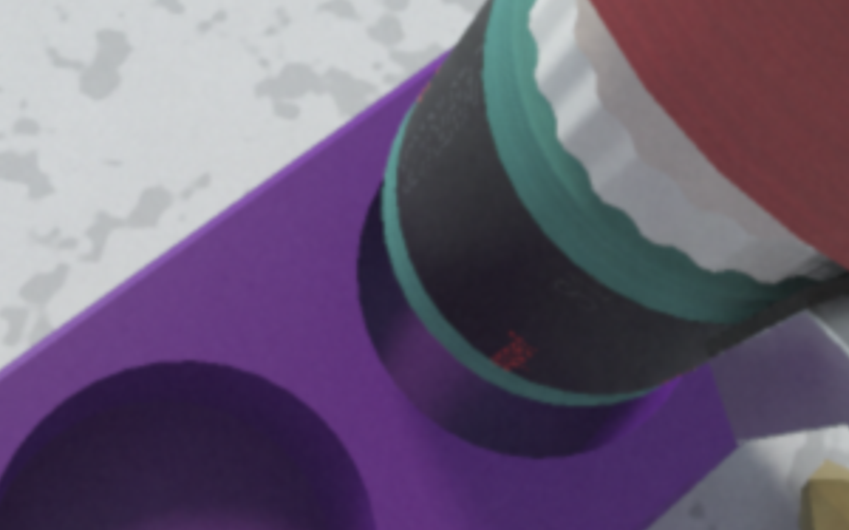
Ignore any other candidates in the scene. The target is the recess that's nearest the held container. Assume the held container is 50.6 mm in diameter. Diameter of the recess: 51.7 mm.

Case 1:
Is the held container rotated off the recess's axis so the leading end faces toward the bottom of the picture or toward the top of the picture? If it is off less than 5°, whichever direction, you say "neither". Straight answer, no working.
neither
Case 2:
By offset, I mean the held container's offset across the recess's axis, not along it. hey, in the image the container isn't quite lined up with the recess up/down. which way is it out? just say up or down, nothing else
up
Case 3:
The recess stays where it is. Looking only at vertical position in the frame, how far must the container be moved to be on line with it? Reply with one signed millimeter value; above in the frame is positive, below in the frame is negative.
-2.8 mm
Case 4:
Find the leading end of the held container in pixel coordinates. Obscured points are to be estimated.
[566, 218]
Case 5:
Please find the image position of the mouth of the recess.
[533, 278]
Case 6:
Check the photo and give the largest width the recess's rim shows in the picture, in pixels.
360 px
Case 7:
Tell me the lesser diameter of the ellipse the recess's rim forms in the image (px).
333 px
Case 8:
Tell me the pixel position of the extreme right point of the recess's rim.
[701, 288]
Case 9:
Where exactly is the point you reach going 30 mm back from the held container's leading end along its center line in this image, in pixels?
[641, 152]
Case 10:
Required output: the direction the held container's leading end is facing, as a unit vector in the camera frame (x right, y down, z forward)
[-0.26, 0.29, 0.92]
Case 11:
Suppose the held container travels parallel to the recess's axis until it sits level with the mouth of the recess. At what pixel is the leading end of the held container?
[521, 258]
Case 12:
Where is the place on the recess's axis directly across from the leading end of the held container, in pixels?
[579, 240]
